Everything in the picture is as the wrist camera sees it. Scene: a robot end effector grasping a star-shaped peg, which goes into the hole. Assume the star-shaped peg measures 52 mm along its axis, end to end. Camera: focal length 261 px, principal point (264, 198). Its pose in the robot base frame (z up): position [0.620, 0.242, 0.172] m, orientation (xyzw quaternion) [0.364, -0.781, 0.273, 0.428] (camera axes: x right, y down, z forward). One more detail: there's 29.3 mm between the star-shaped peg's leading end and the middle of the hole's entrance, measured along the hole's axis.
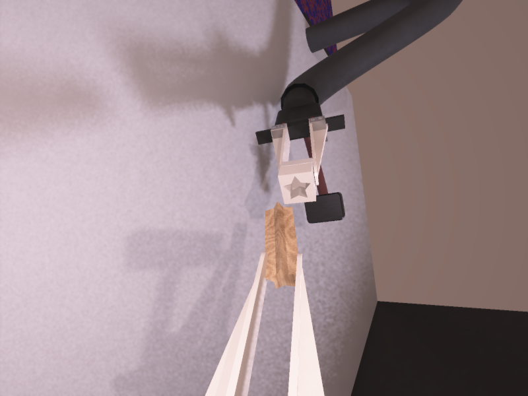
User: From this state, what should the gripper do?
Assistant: Tilt the star-shaped peg's back end 10° left and 4° closer to the camera, pivoting on its tip. Roll it 3° counterclockwise, as seen from its back end. Move the star-shaped peg 9.6 mm right and 2.6 mm closer to the camera. Then guide it straight in.

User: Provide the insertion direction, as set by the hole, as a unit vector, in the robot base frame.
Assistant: [0.00, -0.98, -0.18]

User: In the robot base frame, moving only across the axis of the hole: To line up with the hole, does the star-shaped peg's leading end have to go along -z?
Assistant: No

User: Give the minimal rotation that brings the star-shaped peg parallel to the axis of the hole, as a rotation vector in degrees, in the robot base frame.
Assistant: [-7, 1, -8]

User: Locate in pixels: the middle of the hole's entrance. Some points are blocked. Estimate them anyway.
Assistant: (297, 188)

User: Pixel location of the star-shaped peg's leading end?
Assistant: (279, 212)

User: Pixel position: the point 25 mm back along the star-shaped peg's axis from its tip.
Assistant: (281, 240)

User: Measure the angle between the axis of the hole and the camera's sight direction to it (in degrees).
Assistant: 32

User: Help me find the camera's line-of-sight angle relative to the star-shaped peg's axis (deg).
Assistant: 42

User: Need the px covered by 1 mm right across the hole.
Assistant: 1.3

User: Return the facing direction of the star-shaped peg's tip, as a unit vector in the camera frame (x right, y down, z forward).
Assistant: [0.00, -0.63, 0.78]

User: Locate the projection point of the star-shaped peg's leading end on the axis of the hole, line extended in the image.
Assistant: (294, 211)

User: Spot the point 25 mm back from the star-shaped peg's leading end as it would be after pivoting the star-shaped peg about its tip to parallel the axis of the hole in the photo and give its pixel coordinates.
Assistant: (274, 237)
